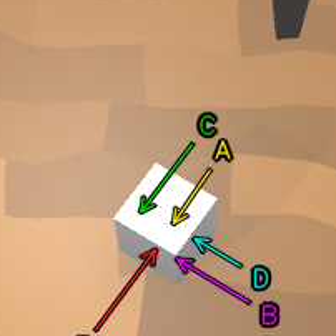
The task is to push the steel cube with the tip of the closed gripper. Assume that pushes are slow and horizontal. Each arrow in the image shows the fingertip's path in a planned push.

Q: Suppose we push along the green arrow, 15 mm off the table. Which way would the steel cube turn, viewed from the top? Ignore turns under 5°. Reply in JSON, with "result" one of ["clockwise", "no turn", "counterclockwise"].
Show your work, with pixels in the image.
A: The push goes from [192, 144] to [140, 211].
In the image, it goes mostly down.
The center of mass is at [167, 224].
The push's line passes left of the center of mass.
Pushing down, left of the center of mass, turns it counterclockwise.
Answer: {"result": "counterclockwise"}
